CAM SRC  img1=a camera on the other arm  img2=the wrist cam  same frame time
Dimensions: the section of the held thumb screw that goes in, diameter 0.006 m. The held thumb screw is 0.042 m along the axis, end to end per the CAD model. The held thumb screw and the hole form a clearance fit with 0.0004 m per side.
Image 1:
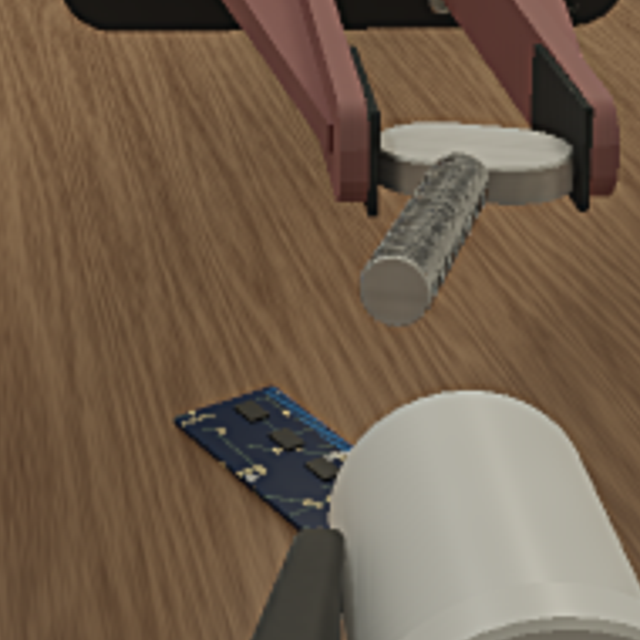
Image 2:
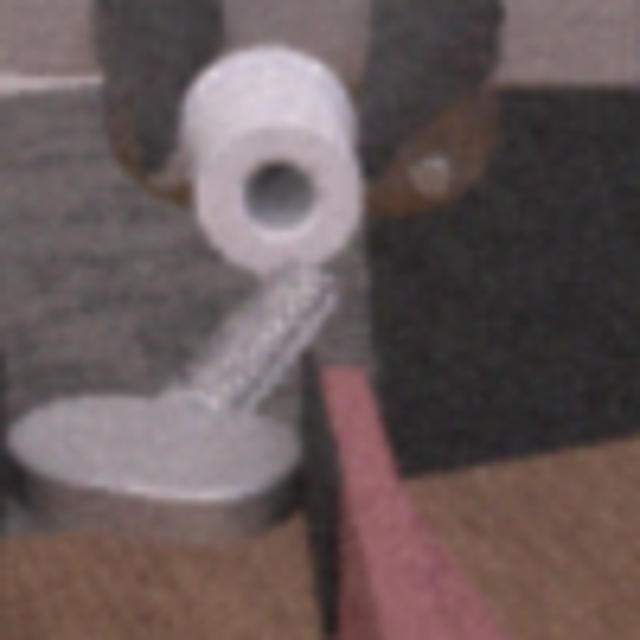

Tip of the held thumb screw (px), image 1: [394, 292]
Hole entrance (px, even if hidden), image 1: [458, 507]
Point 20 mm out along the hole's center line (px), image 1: [412, 354]
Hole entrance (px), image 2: [280, 199]
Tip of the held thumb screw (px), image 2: [303, 291]
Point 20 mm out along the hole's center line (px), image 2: [293, 267]
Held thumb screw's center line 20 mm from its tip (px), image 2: [224, 384]
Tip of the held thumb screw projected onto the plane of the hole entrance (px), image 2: [282, 190]
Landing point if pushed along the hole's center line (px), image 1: [455, 493]
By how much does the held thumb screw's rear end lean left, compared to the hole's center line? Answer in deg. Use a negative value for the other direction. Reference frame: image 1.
-18.6
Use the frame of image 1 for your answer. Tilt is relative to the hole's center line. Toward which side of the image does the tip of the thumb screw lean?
Left
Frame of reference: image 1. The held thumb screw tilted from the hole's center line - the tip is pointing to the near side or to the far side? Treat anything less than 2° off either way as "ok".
Near side
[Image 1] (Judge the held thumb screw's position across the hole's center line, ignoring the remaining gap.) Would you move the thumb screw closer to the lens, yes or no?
No
